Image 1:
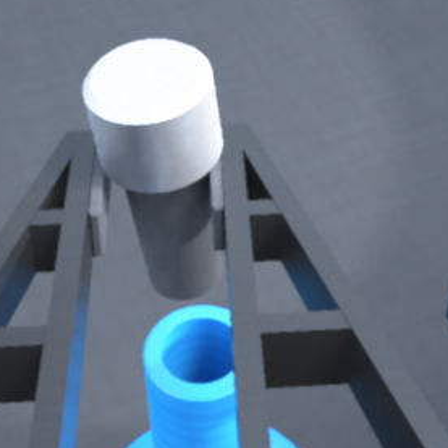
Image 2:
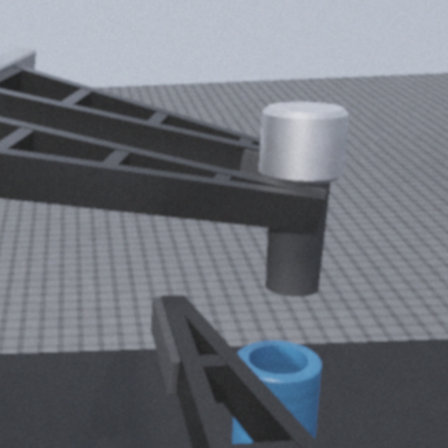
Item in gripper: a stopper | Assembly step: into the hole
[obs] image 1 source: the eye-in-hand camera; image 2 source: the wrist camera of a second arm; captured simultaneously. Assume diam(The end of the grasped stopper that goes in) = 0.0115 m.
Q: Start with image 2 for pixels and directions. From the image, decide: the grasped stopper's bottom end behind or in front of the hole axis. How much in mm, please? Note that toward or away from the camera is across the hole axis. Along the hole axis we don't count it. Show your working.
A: Image 2: tip at (291, 287), hole at (278, 359)
Image 1: tip at (186, 271), hole at (201, 349)
Let g be the gap along the axis, d the offset away from image 2's camera, and s the offset to the right in image 2
s ≈ 1.8 mm
In image 2 it looks 15.0 mm out along the axis: 0.87 g + 0.49 d = 15.0
In image 1 it looks -1.6 mm across the axis (right is positive): -1.0 d - 0.08 s = -1.6
Solving: g = 16.4 mm, d = 1.5 mm
Answer: 1.5 mm behind

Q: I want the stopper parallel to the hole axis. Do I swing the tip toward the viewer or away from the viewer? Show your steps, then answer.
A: If it were straight, the stopper would be seen about 65° from end-on
It's seen about 71° from end-on
Its upper end leans 71 - 65 = 6° away from the viewer, so its tip points toward the viewer
Answer: away

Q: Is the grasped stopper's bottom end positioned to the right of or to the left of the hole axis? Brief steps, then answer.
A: Tip at (291, 287), hole at (278, 359)
Gap along the axis ≈ 16.4 mm
Pushed straight in, it lands at (287, 356)
Its miss has a component of 8.8 px to the right
Scale that way ≈ 4.85 px/mm
Offset = 8.8 / 4.85 = 1.8 mm
Answer: right

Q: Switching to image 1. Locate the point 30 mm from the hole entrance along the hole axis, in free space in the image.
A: (194, 213)

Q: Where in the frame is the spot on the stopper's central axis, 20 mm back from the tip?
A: (166, 173)

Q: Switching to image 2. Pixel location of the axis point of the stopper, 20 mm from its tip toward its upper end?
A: (299, 193)

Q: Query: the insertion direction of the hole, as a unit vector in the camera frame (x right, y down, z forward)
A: [0.04, 0.92, 0.39]

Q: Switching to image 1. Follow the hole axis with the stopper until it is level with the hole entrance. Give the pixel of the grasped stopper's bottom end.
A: (190, 341)

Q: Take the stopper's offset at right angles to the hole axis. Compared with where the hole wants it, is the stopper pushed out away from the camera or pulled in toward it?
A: Pushed out

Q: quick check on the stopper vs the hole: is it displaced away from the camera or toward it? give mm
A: away from the camera, 1.7 mm
